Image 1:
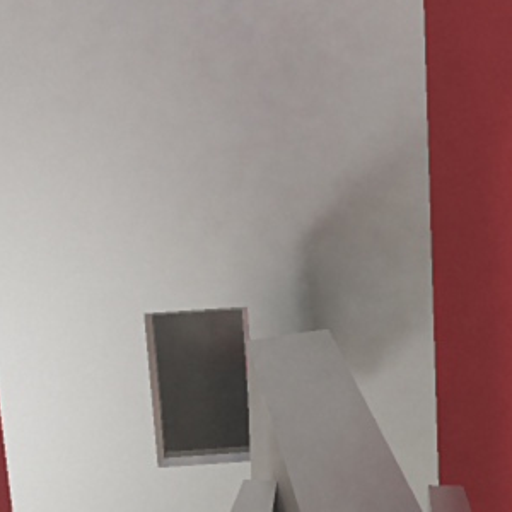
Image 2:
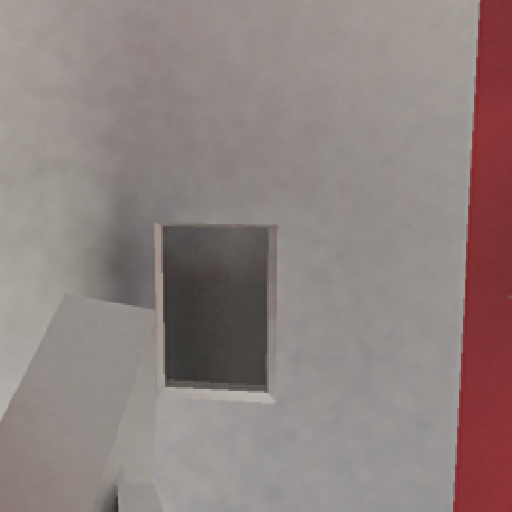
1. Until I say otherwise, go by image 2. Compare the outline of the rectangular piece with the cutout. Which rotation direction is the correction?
Counterclockwise
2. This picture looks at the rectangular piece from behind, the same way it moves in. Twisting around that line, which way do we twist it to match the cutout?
Counterclockwise.
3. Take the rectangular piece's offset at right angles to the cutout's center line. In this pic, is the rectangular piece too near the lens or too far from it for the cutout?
Too far
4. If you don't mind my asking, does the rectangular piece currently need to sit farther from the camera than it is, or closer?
closer
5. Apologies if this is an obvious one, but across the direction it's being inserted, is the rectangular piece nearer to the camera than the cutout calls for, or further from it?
further
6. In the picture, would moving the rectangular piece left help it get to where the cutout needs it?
No
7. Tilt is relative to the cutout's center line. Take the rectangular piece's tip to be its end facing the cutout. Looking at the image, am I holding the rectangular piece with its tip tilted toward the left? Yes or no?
No
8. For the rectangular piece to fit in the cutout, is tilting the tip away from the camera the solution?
Yes
